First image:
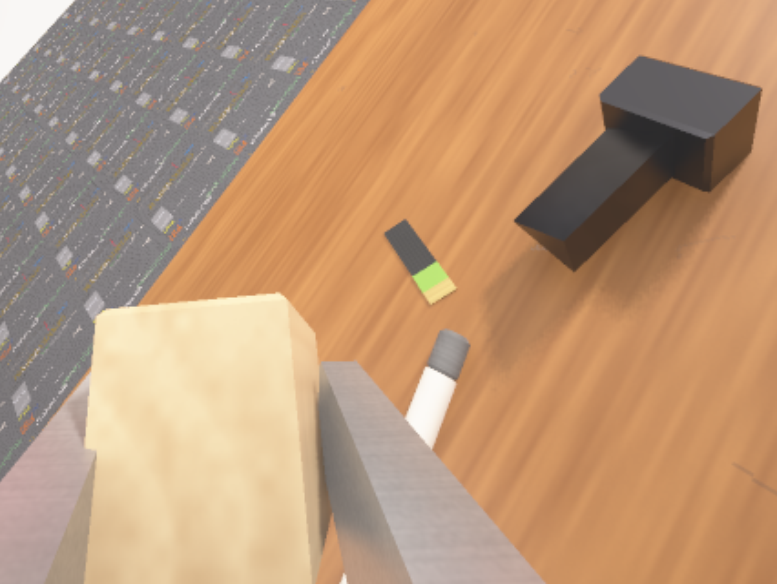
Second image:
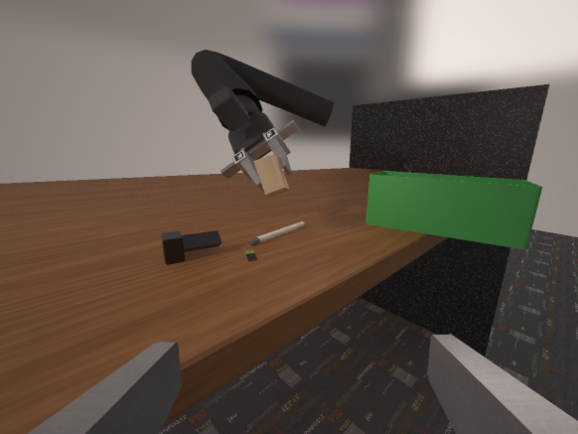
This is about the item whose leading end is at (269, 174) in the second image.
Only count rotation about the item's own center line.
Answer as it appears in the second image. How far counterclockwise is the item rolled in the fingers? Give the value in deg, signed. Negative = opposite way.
-14.2
